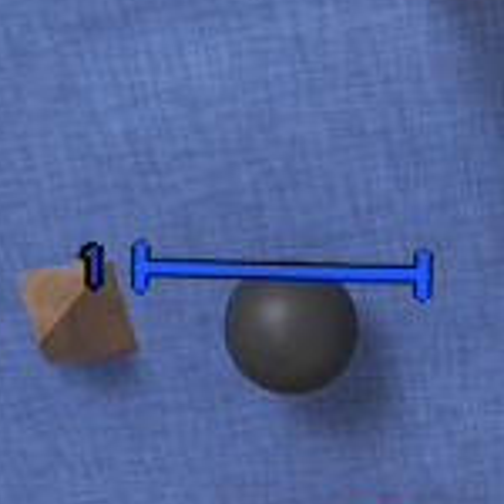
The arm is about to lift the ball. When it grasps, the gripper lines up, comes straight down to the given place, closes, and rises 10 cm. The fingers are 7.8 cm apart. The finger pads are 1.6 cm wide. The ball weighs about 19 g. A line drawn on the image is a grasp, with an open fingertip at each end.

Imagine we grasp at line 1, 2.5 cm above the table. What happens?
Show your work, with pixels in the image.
Open fingertips: (140, 267) and (422, 275)
Way in: clear.
The fingers overlap it by 1.0 cm from their tips.
They meet a corner or a slope.
That's too steep for friction to hold.
Answer: It slips out as the fingers close.
